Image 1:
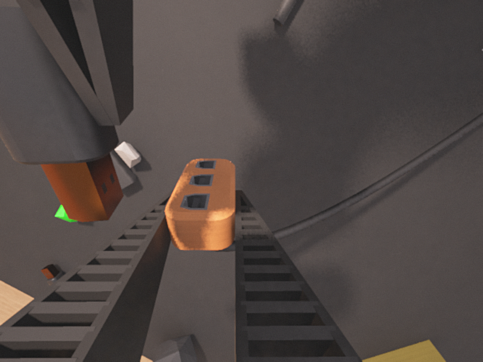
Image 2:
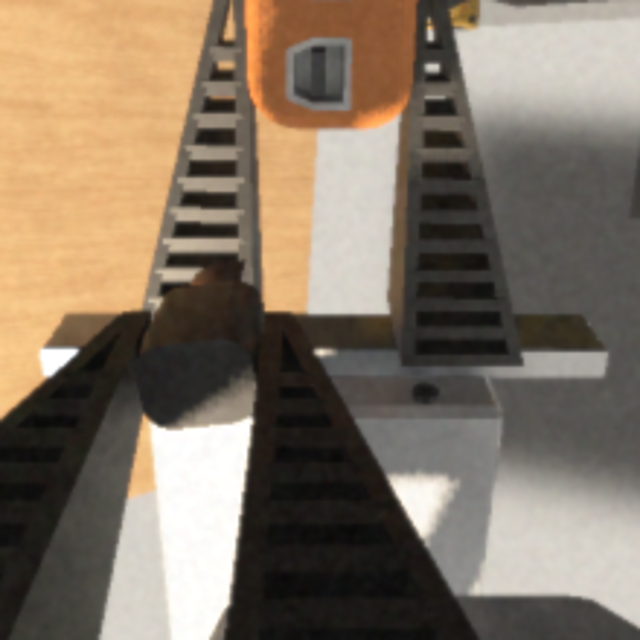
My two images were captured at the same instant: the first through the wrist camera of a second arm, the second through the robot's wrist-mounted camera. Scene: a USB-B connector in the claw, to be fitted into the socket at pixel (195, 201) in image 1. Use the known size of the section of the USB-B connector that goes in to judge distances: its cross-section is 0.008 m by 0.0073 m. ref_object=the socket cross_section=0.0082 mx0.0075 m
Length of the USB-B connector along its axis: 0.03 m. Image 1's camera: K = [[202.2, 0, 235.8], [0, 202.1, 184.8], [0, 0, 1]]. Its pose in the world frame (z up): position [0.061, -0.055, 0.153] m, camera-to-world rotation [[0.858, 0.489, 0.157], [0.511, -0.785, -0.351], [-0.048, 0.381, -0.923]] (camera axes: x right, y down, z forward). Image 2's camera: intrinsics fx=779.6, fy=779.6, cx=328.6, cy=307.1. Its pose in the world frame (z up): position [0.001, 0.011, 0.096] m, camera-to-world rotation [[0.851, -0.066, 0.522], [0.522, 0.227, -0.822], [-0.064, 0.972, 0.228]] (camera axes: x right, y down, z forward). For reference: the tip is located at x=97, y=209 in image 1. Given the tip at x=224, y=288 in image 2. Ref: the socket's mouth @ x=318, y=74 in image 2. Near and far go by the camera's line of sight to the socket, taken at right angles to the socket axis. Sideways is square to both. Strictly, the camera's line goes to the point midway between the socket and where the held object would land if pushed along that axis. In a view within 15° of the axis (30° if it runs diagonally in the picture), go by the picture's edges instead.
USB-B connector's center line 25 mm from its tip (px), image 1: x=35, y=60
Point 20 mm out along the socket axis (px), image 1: x=189, y=148
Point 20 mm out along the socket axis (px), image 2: x=319, y=89
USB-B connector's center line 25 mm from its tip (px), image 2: x=202, y=366
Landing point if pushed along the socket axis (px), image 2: x=236, y=250
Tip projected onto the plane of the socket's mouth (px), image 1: x=122, y=266
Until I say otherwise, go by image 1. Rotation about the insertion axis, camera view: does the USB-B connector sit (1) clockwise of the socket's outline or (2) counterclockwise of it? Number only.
2
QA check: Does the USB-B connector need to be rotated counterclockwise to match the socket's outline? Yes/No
No
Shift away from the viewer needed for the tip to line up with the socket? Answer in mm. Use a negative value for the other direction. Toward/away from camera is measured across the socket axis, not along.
19.6
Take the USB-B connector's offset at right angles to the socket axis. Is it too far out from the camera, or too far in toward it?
Too far in toward the camera, 19.6 mm.
